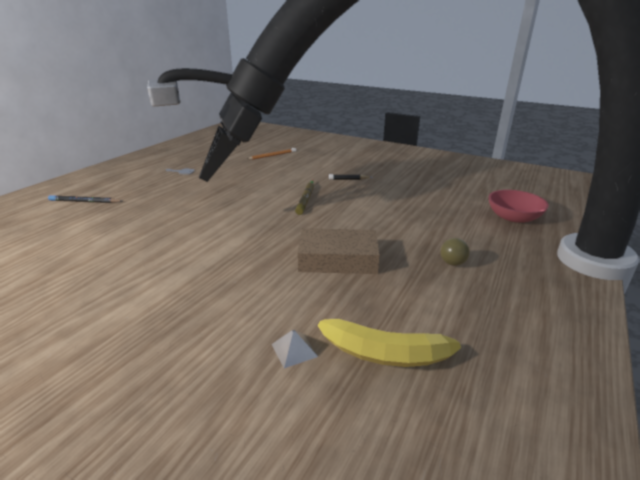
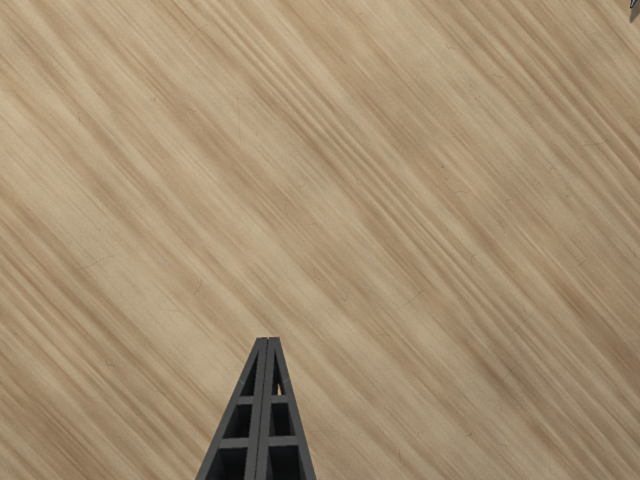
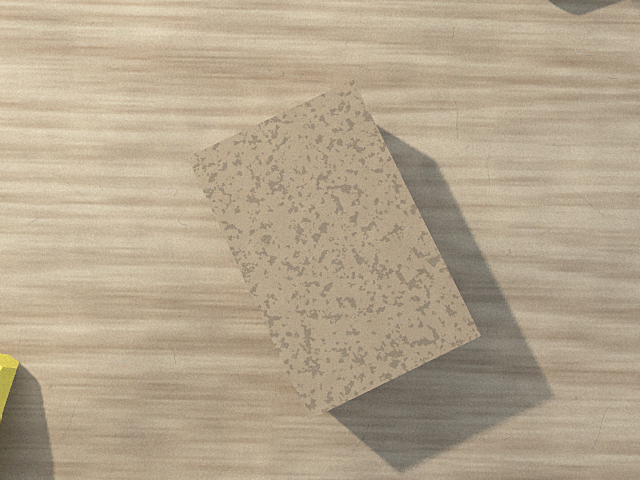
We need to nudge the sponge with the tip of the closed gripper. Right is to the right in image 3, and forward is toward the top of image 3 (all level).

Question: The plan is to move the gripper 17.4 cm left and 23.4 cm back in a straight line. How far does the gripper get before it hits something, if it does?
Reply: All the way
